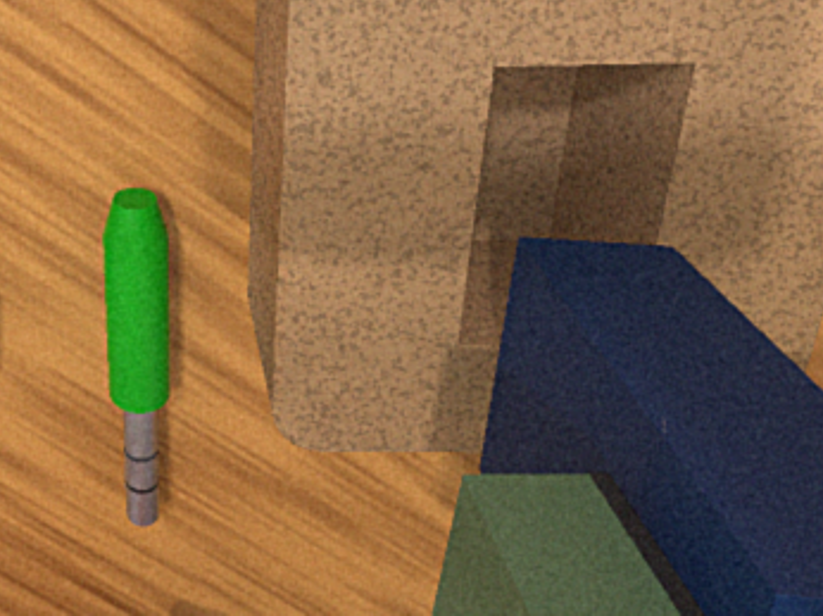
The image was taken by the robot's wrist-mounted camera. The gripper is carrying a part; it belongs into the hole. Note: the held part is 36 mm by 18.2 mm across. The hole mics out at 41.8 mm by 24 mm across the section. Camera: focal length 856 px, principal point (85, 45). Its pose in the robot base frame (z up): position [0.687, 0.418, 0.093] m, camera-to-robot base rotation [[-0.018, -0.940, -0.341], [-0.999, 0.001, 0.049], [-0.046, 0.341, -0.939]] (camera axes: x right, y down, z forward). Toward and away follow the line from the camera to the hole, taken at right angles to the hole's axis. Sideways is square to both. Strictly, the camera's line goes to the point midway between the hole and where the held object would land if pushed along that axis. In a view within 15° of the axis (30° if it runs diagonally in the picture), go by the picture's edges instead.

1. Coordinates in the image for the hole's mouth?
(568, 213)
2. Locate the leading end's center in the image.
(570, 363)
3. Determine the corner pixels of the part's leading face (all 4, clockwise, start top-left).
(518, 236), (672, 245), (618, 481), (478, 468)
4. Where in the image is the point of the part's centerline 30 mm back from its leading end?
(698, 560)
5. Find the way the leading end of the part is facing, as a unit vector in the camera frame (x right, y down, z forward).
[0.12, -0.29, 0.95]
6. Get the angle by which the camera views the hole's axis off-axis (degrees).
40 deg
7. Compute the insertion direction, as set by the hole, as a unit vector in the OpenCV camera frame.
[0.05, -0.34, 0.94]
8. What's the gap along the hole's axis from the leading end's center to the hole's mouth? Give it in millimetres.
7 mm
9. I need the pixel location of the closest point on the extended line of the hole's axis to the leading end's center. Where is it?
(595, 242)
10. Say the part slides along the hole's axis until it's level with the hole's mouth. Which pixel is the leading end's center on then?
(546, 329)
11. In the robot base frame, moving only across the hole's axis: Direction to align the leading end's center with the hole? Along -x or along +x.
+x
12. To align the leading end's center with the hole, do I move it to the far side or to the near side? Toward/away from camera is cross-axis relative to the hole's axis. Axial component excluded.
near side
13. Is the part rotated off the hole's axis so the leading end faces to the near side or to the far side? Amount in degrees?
far side, 5 deg
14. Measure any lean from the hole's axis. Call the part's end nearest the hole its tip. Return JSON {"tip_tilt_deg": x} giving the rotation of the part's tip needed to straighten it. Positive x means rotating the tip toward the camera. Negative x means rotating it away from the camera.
{"tip_tilt_deg": 5}
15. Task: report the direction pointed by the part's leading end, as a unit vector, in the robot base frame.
[-0.06, -0.07, -1.00]
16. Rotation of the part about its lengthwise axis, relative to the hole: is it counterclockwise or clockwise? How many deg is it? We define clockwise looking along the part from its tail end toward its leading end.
clockwise, 2 deg
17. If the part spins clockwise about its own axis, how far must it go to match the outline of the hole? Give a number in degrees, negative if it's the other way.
-2
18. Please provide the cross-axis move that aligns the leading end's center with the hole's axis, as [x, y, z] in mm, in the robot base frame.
[18.4, 0.1, 0.0]
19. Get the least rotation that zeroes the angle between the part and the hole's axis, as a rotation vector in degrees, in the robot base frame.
[4, -3, 0]
